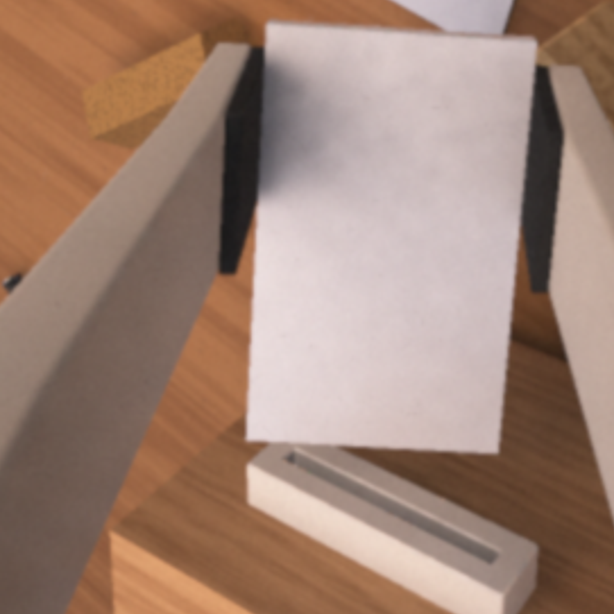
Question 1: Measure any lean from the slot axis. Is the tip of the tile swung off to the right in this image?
No.

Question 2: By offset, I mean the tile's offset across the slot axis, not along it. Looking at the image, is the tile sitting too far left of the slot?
Yes

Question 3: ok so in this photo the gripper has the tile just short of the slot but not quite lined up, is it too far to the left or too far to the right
too far to the left

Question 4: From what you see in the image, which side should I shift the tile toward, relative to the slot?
The right

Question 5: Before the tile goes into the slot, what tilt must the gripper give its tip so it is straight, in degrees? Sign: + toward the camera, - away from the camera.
-4°

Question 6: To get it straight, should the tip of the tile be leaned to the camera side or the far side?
Lean it 4° to the far side.

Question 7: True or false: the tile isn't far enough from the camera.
True

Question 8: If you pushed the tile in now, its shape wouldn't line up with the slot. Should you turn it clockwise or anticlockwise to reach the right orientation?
Turn it clockwise.
